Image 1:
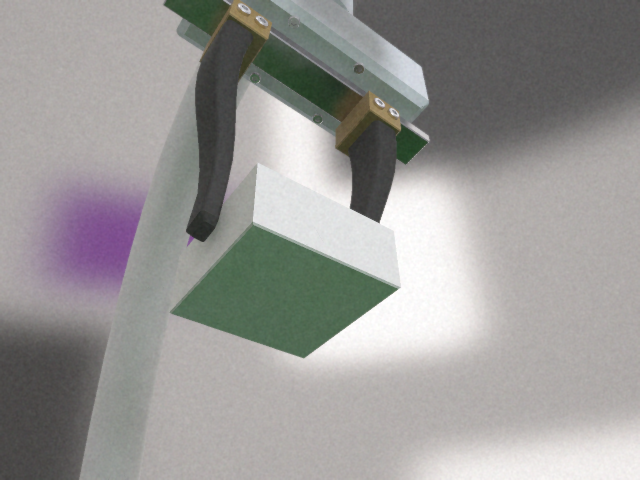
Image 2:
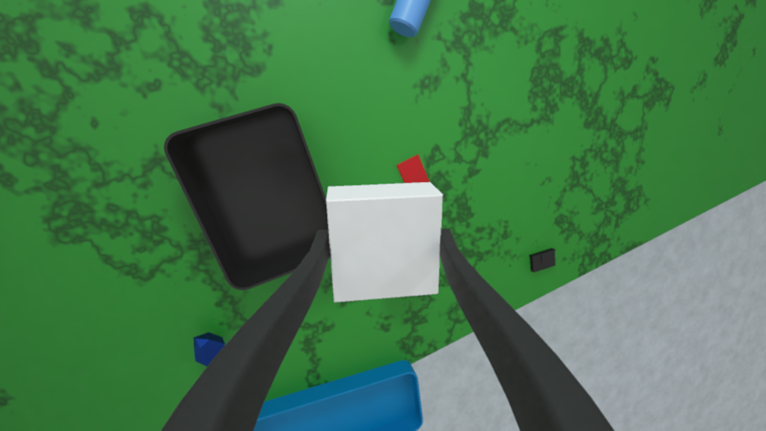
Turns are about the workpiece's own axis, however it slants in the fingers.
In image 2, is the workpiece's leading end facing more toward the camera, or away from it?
Away

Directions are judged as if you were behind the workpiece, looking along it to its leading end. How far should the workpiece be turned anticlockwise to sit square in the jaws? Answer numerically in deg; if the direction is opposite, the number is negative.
-0.3

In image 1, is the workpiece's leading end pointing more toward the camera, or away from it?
Toward

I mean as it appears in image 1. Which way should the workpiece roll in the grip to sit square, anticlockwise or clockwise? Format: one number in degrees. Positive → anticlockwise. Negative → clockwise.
0.3
